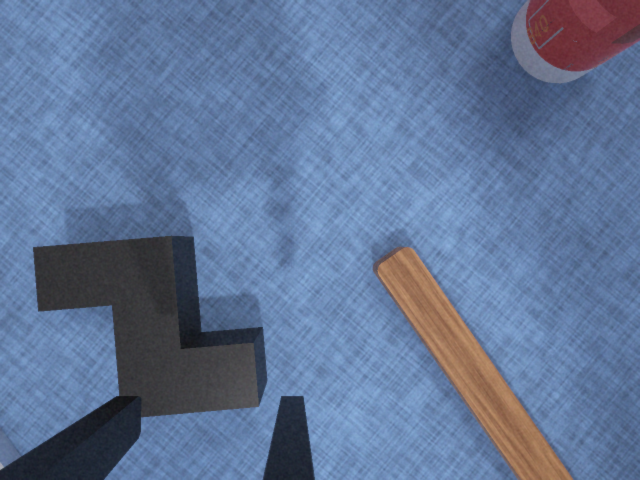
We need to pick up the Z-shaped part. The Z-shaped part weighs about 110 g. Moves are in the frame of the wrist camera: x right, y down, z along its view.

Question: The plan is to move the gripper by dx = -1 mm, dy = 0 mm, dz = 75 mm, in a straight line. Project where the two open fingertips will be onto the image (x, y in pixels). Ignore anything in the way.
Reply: [205, 350] and [293, 350]

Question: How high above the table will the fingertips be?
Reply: 8 mm

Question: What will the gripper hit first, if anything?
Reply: The Z-shaped part
